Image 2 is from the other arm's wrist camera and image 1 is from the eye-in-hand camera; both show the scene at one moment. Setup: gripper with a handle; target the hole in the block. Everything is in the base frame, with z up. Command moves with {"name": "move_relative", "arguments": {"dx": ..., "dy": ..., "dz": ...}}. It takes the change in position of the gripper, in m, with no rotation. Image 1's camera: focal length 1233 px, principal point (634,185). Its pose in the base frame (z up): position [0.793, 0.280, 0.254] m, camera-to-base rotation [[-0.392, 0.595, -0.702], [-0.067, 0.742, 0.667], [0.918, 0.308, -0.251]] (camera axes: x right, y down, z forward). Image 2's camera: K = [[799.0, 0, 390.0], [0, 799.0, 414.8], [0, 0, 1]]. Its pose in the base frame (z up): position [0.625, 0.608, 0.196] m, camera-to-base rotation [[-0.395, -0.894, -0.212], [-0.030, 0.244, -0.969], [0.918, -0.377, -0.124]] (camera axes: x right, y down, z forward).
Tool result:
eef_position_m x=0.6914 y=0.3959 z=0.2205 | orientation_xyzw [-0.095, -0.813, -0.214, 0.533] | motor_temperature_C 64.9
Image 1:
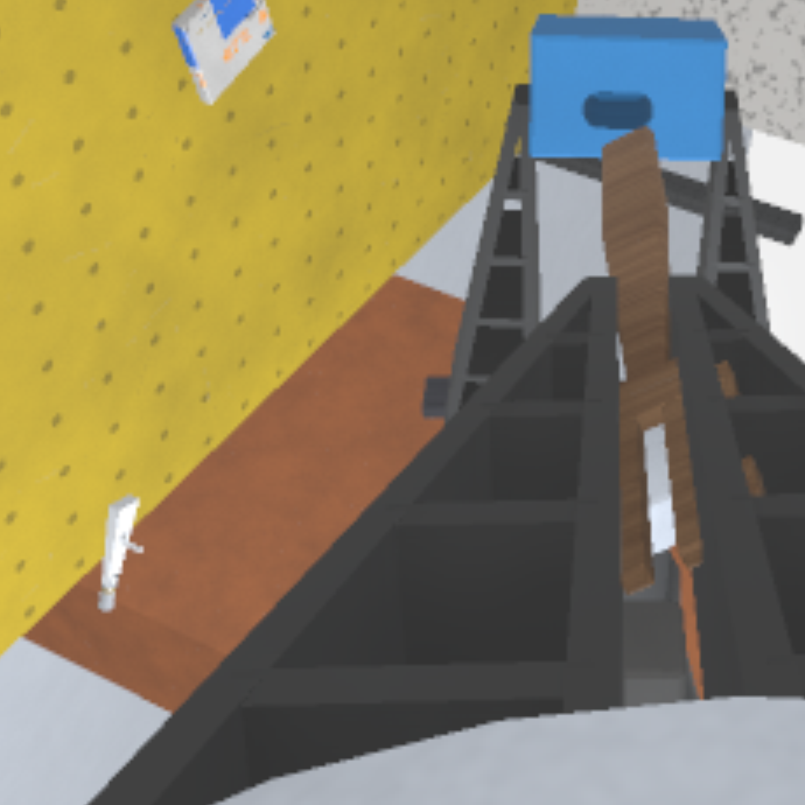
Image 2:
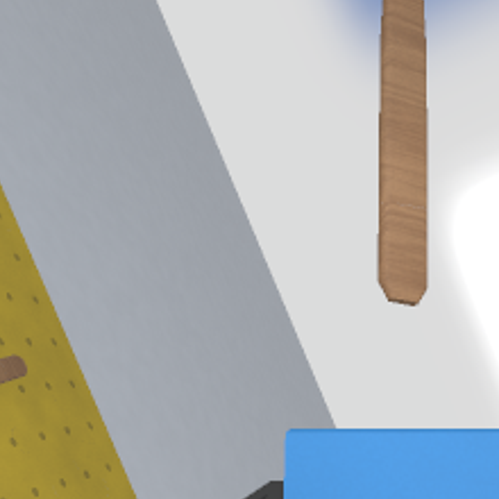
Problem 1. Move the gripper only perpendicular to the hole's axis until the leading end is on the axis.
{"name": "move_relative", "arguments": {"dx": 0.0007, "dy": 0.0000, "dz": -0.0017}}
